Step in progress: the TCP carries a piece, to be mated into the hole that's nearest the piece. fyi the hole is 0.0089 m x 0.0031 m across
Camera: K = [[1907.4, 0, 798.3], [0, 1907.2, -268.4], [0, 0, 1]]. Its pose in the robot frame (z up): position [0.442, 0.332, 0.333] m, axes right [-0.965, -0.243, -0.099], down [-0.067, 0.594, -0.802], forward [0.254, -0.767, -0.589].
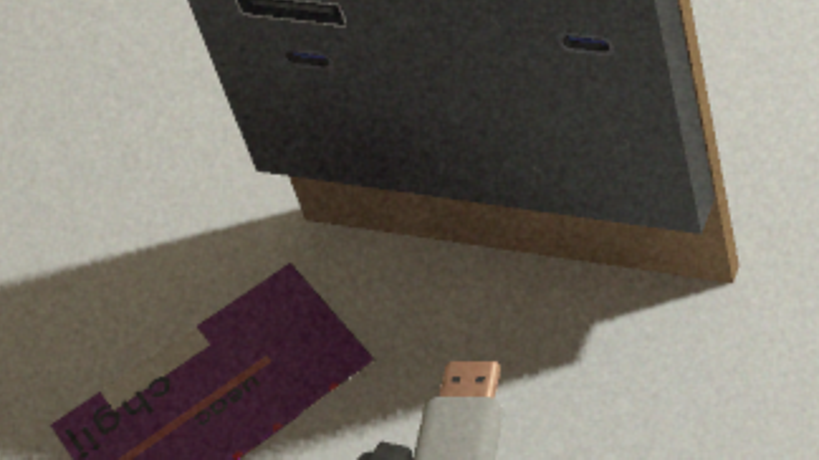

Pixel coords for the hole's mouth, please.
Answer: [585, 43]
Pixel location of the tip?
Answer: [473, 365]
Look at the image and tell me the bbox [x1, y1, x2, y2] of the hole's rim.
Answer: [561, 35, 609, 51]
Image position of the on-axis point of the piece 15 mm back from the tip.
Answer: [454, 455]
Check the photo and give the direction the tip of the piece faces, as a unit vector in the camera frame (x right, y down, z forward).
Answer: [0.04, -0.60, 0.80]
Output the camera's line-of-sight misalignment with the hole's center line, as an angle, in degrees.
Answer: 50.9°
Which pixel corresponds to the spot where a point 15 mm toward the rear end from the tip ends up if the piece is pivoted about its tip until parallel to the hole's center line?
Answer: [434, 453]
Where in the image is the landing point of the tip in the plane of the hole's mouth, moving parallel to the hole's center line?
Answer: [608, 57]
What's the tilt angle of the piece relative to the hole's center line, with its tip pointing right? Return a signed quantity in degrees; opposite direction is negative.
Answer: -10.6
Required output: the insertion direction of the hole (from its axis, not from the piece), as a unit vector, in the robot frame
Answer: [0.00, -1.00, 0.00]
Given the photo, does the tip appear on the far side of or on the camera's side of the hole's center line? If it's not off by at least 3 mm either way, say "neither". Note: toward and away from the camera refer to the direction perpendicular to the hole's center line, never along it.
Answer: neither
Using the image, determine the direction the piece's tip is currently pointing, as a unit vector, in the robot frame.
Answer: [0.20, -0.98, 0.00]
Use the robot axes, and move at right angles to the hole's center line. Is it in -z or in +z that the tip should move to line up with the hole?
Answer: +z
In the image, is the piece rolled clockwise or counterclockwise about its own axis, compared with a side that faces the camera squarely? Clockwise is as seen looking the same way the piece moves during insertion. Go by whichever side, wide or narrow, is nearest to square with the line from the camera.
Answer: Counterclockwise
